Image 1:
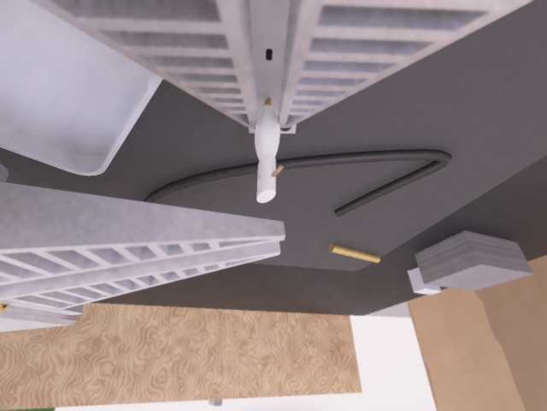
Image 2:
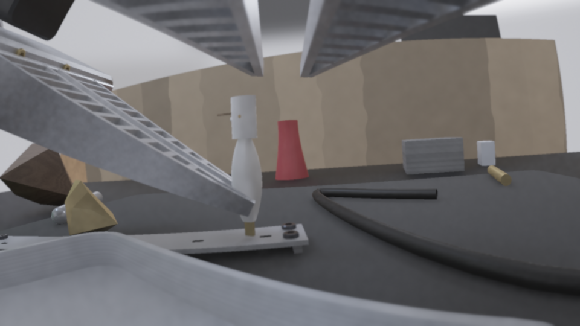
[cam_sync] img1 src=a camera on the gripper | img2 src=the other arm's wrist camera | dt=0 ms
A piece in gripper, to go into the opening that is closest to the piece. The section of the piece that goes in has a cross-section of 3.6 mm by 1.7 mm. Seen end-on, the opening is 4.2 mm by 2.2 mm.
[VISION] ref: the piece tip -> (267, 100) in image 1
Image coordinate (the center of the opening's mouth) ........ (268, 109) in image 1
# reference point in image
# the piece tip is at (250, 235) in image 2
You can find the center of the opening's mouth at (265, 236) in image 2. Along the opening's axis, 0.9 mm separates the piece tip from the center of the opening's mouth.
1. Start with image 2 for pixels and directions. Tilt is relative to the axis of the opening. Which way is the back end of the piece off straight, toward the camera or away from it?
Toward the camera, by 2°.

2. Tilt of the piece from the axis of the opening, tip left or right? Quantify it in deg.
left, 2°

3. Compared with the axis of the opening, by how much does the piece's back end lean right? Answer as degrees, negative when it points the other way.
2

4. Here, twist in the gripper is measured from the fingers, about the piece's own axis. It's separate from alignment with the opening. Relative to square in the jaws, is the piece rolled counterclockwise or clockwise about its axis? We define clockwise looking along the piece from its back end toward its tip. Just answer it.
clockwise

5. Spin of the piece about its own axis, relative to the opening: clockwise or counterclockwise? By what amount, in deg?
Hard to tell from this view: somewhere between 34° clockwise and 4° clockwise. I'd look again from closer, or from another side.

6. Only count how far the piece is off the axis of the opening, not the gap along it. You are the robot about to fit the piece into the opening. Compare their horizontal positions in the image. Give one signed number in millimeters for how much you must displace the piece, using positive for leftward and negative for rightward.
-6 mm

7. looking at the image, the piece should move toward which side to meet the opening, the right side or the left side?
the right side
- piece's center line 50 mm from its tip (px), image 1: (266, 195)
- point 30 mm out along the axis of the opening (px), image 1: (269, 158)
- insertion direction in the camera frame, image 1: [-0.03, -0.84, 0.53]
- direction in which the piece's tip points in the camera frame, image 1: [0.00, -0.86, 0.50]
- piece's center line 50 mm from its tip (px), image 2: (243, 97)
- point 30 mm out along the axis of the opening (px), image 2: (257, 154)
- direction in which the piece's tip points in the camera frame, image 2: [0.04, 1.00, 0.09]
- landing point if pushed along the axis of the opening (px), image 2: (250, 237)
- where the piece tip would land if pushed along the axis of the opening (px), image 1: (267, 99)

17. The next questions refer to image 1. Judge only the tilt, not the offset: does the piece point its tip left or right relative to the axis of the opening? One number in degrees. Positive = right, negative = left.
2
